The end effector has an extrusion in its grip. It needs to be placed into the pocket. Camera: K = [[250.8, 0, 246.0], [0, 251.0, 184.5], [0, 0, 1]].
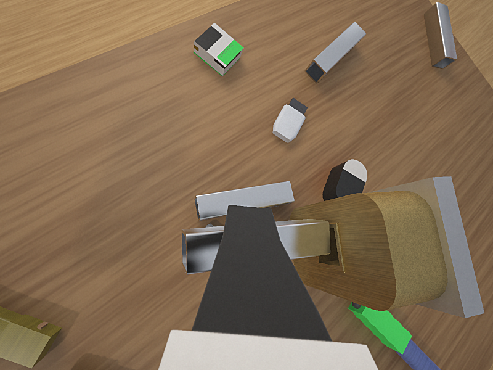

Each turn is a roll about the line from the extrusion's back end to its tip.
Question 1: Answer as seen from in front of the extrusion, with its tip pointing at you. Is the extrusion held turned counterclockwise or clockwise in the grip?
Clockwise

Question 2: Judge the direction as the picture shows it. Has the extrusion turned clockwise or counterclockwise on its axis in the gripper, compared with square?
Counterclockwise
